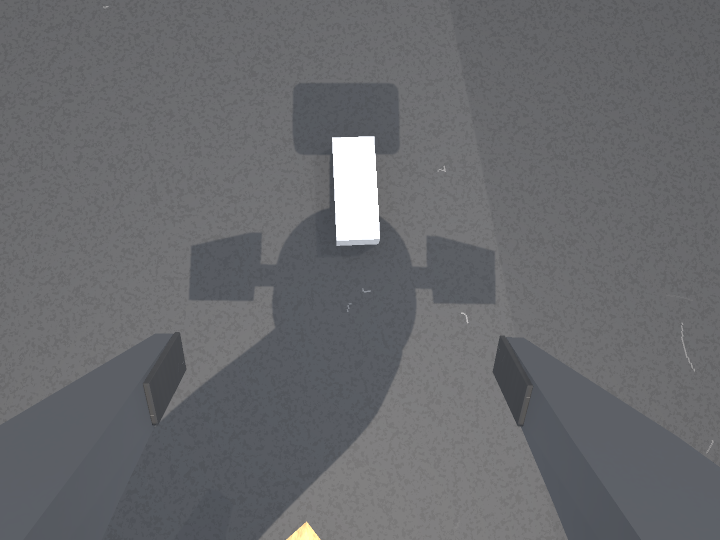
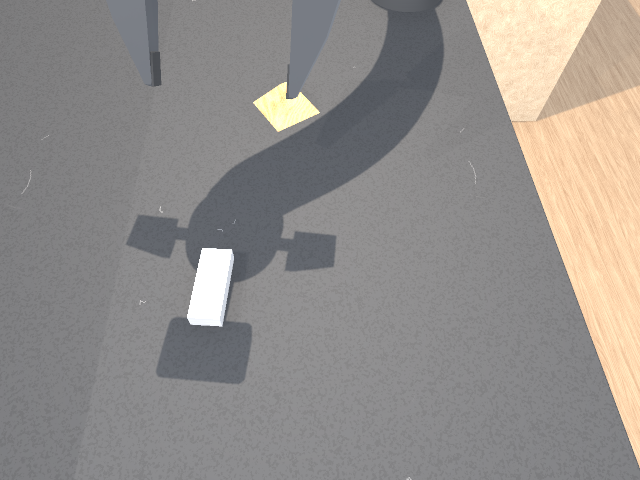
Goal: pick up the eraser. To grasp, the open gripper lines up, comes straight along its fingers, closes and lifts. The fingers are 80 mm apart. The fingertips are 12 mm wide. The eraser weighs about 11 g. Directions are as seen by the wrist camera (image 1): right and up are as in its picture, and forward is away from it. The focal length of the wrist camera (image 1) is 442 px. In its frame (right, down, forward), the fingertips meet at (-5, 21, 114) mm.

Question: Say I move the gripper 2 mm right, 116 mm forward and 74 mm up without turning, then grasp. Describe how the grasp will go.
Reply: It's held firmly, and lifts cleanly.

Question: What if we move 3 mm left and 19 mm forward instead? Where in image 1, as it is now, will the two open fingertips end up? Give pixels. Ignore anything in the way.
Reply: (200, 338) and (467, 340)

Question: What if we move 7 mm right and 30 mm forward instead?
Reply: (243, 333) and (489, 336)

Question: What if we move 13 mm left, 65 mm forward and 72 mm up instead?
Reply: (215, 140) and (414, 146)
